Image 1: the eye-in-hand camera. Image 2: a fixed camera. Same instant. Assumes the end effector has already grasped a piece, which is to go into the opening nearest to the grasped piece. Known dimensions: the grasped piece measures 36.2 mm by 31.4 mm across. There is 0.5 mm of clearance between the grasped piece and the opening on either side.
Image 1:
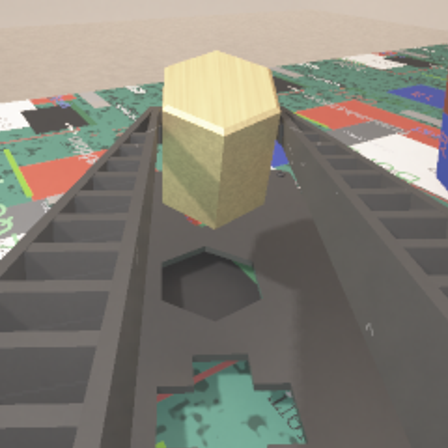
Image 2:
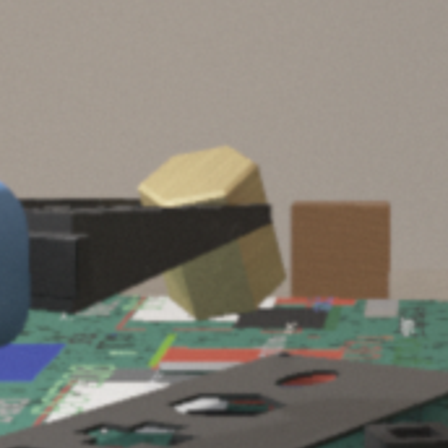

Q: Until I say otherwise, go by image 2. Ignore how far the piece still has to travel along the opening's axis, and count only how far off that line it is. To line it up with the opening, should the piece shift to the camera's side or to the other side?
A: the camera's side
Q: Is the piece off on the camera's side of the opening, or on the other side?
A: the other side
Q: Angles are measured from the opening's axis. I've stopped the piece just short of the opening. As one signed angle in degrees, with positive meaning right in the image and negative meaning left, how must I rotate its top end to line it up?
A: 13°
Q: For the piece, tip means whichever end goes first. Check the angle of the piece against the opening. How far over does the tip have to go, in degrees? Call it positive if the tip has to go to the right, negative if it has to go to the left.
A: -13°
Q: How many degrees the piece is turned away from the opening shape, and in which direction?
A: 2° clockwise
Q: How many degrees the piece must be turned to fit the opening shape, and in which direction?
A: 2° counterclockwise
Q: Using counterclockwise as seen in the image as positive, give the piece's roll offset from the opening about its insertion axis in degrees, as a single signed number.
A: -2
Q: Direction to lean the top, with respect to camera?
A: Away from the camera.
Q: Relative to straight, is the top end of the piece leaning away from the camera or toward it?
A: It leans 20 degrees toward the camera.
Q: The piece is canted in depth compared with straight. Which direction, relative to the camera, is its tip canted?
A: Away from the camera
